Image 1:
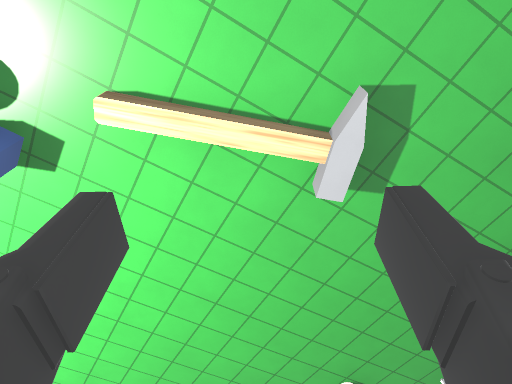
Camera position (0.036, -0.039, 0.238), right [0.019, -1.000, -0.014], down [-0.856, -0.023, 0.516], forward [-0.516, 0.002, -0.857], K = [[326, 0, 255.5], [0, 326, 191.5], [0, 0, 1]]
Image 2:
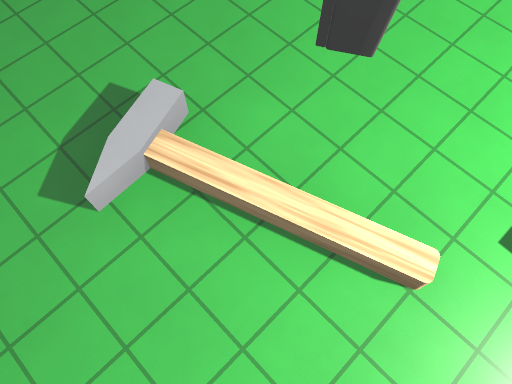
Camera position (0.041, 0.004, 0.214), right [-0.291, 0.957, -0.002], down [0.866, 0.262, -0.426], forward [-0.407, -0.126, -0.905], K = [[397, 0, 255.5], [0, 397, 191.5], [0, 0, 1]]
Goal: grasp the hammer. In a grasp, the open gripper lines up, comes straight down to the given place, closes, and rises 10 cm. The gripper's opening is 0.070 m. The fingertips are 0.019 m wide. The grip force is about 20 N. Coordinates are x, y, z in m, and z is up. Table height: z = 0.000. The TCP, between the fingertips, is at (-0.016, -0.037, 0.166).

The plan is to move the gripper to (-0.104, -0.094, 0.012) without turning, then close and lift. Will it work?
Yes

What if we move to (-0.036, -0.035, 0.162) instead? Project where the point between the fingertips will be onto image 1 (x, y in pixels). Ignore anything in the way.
(243, 263)

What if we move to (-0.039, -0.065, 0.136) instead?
(323, 223)

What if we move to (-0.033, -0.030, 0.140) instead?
(233, 213)
